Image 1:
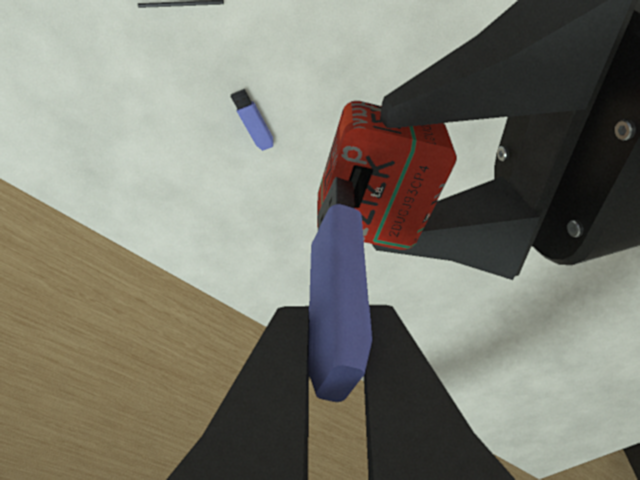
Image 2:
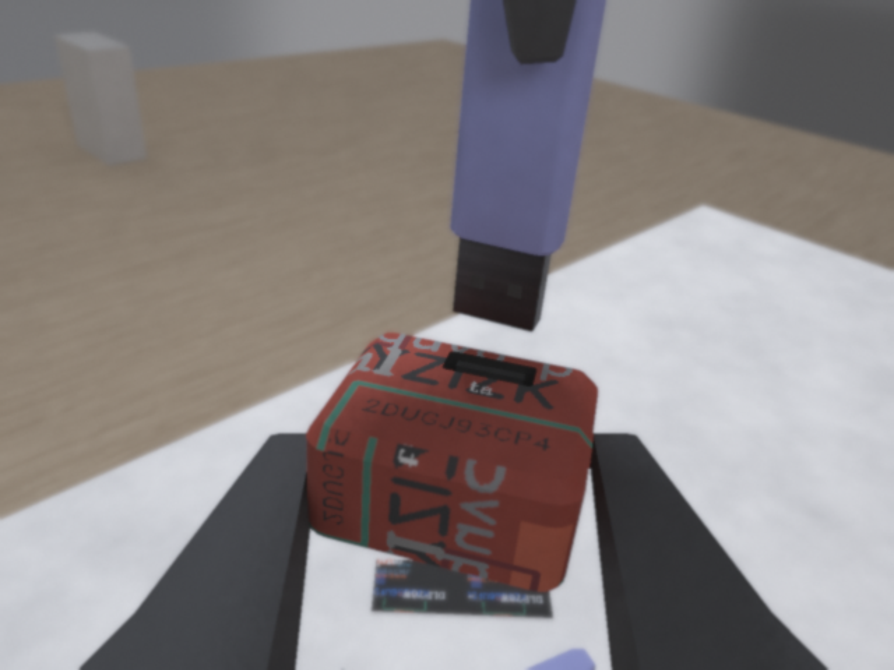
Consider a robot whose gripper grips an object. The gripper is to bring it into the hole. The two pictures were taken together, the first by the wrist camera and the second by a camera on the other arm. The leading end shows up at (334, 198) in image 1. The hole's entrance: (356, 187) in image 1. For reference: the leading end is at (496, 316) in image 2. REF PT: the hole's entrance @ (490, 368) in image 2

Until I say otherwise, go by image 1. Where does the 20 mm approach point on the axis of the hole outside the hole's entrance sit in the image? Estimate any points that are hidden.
(360, 240)

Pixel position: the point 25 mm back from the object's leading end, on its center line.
(336, 270)

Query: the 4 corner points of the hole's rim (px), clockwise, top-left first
(353, 164), (374, 168), (359, 209), (339, 205)

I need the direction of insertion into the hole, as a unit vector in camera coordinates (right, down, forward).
[0.00, -0.66, 0.75]

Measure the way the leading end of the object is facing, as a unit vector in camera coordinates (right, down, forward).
[0.00, -0.66, 0.75]

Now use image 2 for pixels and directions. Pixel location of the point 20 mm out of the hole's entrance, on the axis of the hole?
(507, 233)

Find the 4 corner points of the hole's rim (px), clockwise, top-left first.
(450, 350), (538, 367), (532, 387), (440, 368)

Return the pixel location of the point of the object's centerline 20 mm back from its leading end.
(514, 179)

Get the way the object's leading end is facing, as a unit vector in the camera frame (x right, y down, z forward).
[-0.09, 0.86, 0.50]

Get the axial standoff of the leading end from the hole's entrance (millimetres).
5.2

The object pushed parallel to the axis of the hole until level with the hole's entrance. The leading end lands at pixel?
(492, 348)

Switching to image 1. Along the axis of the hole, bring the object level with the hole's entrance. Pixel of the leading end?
(334, 185)

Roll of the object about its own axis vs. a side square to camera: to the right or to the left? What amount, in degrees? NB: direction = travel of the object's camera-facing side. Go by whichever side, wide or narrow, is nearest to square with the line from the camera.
23.3° right

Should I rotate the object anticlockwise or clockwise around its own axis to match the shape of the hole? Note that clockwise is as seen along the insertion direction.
anticlockwise

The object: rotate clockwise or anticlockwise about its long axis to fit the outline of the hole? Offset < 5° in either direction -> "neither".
anticlockwise

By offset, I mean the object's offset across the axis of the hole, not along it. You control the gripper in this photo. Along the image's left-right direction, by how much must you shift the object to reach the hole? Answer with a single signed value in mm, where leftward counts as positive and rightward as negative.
-5.4 mm

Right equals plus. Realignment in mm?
5.4 mm

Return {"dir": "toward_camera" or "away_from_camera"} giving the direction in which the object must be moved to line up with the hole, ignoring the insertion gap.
{"dir": "away_from_camera"}

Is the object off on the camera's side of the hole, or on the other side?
the camera's side

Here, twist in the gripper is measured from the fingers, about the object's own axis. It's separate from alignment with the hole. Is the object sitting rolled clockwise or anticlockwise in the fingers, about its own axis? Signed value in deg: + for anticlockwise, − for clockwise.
-22.9

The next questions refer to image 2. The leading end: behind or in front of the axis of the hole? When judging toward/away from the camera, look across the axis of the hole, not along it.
behind
